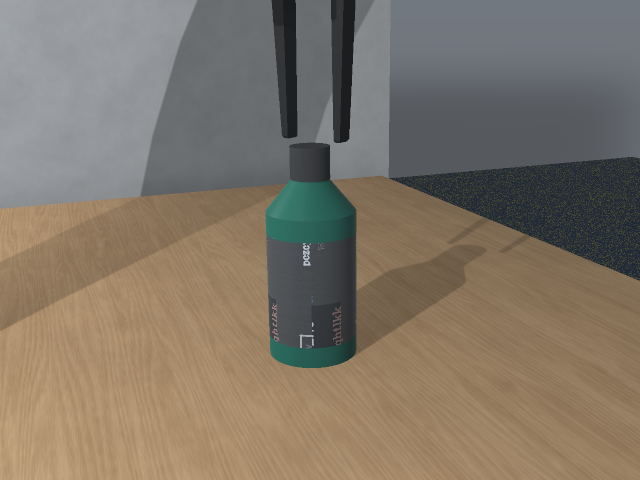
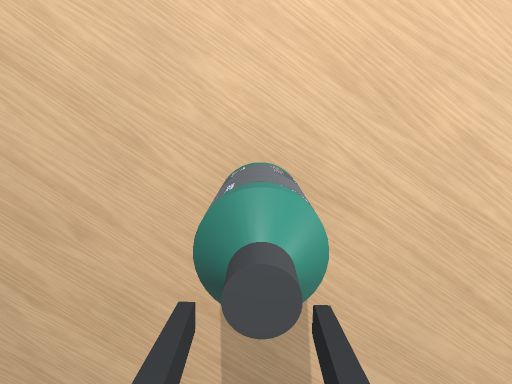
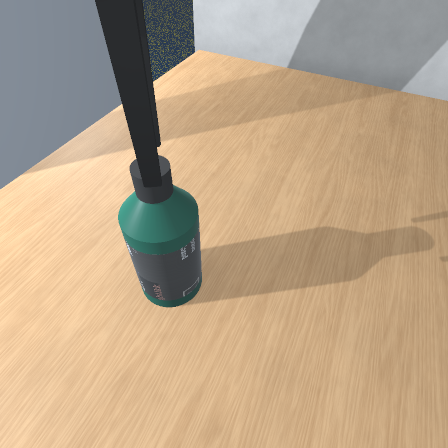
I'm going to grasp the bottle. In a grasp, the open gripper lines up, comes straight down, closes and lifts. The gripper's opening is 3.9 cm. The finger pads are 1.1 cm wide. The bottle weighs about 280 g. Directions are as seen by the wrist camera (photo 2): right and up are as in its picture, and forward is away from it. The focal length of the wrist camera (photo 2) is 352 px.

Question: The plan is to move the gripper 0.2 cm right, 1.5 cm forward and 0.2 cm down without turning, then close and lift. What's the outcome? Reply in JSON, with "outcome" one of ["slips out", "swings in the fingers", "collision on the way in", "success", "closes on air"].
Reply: {"outcome": "success"}

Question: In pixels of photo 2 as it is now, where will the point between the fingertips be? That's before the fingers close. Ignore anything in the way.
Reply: (259, 307)

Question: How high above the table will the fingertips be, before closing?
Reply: 14.1 cm
